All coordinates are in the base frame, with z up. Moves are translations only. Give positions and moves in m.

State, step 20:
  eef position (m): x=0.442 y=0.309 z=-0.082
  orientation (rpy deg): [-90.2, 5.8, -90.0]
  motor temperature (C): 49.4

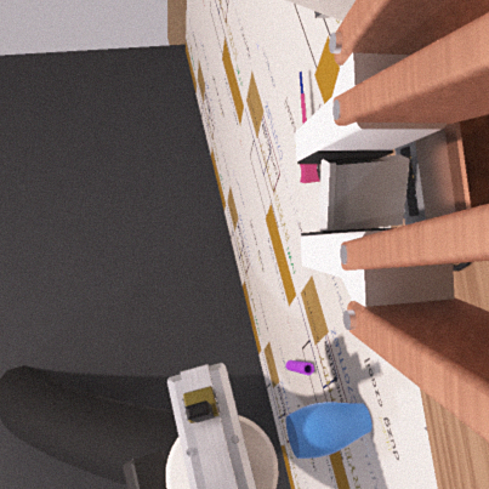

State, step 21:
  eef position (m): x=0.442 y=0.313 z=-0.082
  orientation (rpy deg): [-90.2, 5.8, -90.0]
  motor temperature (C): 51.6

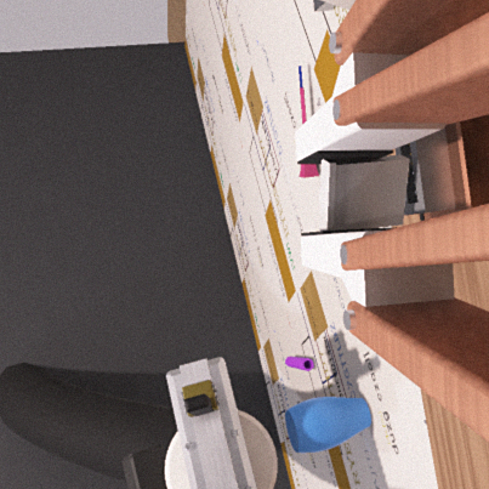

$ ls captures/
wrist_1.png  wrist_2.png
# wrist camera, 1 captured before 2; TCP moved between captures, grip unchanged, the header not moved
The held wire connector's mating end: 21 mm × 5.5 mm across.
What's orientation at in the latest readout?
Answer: [-90.2, 5.8, -90.0]
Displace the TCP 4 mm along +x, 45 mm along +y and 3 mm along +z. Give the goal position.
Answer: x=0.446 y=0.358 z=-0.079
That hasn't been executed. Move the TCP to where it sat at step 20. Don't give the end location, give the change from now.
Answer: x=0.000 y=-0.004 z=0.000
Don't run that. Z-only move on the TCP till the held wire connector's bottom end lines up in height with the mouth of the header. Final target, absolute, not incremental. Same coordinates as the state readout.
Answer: x=0.442 y=0.313 z=-0.085
